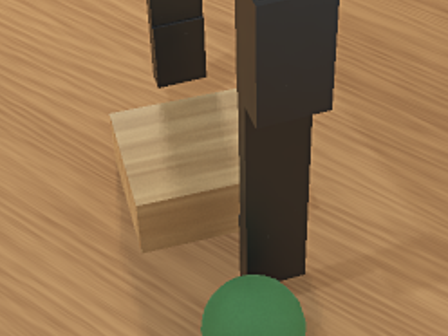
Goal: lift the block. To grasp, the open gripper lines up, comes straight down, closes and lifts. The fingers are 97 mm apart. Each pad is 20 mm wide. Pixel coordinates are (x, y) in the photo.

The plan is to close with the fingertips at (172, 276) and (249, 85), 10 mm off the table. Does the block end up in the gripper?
Yes.
